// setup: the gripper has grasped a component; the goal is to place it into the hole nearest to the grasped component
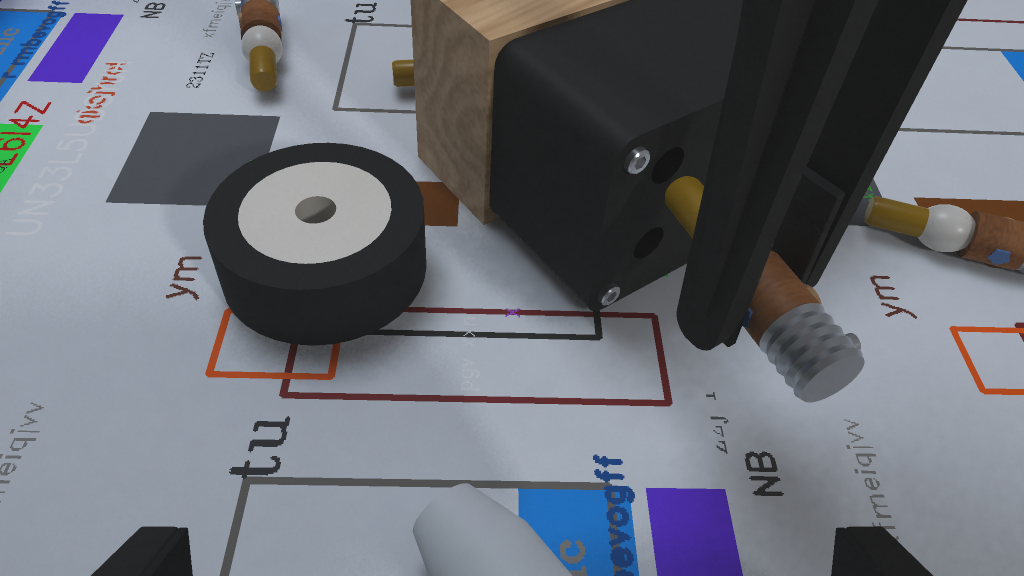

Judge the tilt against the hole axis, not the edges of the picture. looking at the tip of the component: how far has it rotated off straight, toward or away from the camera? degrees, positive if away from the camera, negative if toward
+10°

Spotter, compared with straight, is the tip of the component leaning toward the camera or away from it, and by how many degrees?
Away from the camera, 10°

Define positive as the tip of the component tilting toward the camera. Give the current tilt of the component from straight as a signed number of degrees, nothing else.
-10

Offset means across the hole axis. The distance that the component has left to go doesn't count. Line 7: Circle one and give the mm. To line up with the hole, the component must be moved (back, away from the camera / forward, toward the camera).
Back, away from the camera, 4 mm

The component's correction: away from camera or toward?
Away from the camera.

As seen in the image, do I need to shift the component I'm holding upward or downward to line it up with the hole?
upward

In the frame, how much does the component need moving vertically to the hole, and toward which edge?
2 mm, toward the top edge

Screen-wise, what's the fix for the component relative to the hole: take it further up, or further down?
Take it further up on the screen.

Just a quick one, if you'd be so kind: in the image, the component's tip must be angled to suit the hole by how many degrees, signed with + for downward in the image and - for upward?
+9°
